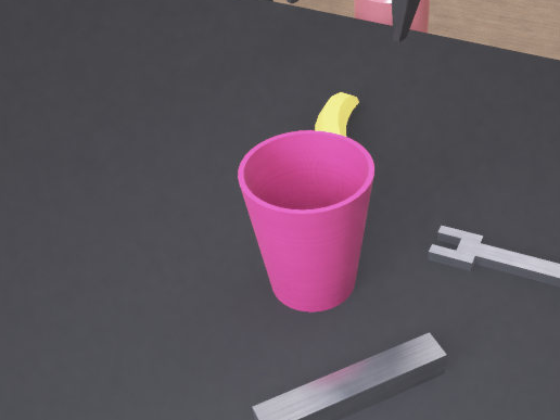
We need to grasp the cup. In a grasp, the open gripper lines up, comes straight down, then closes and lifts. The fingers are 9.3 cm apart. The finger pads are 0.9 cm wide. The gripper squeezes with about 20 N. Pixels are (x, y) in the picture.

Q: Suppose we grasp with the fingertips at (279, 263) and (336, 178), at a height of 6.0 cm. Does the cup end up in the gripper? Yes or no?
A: Yes
